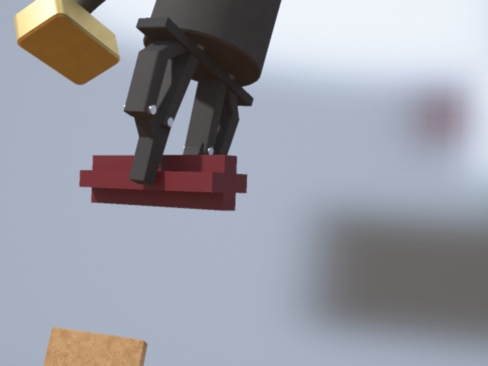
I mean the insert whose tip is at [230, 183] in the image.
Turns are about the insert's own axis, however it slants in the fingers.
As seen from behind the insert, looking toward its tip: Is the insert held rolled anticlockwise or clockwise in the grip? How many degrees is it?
Clockwise, 18.0°
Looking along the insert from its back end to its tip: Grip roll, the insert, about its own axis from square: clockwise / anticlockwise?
Clockwise
